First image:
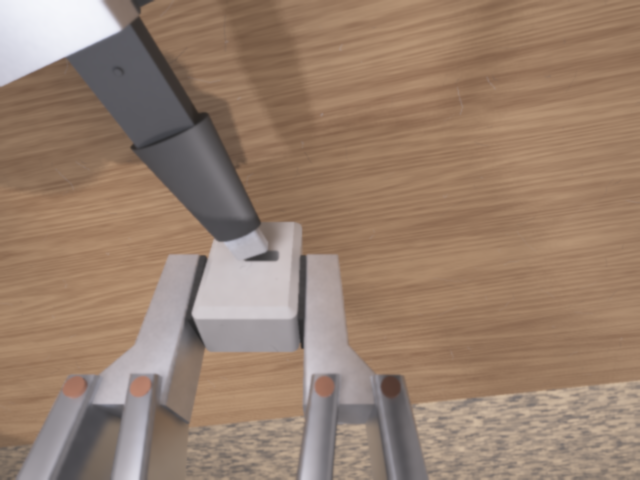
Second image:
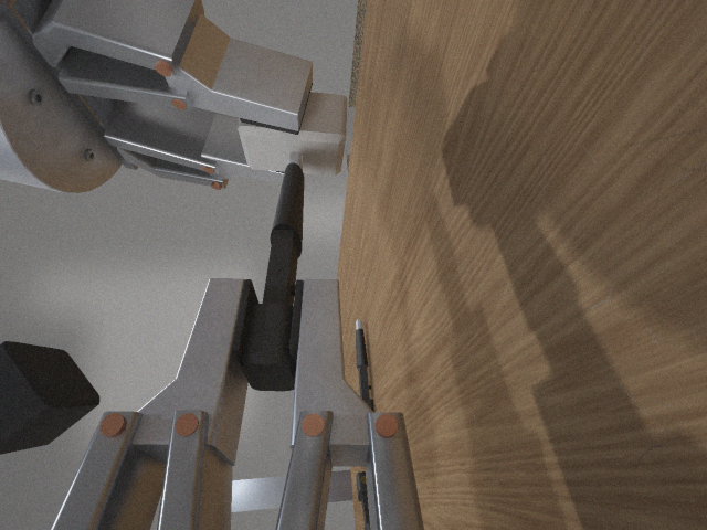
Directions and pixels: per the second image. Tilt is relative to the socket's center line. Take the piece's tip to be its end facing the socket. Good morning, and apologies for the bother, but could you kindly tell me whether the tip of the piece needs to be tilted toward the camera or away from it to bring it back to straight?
Toward
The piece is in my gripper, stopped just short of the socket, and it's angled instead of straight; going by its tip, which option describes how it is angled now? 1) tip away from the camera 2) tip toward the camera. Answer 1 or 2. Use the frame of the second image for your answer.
1
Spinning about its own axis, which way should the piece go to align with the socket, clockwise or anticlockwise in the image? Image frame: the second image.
It should go clockwise.
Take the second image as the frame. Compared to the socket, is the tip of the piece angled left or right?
Right.
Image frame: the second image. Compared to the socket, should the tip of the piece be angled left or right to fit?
Left.
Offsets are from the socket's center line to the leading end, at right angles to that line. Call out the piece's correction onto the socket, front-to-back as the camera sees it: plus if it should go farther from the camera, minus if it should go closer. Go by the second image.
+2.4 mm
